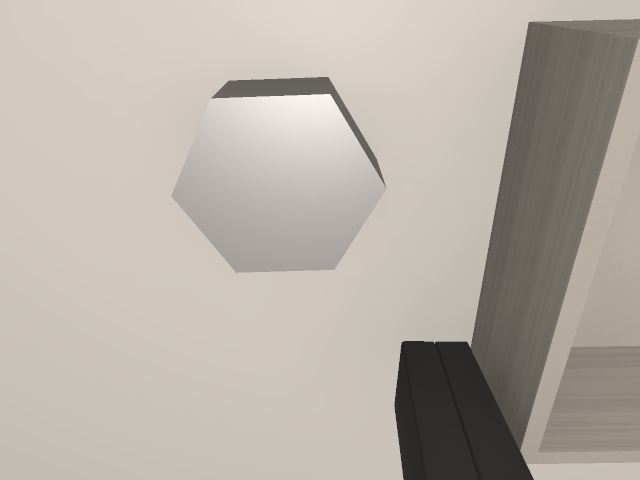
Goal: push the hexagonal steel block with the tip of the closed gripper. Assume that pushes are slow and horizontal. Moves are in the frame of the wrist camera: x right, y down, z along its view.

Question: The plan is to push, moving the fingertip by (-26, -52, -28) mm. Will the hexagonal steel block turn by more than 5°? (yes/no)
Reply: yes
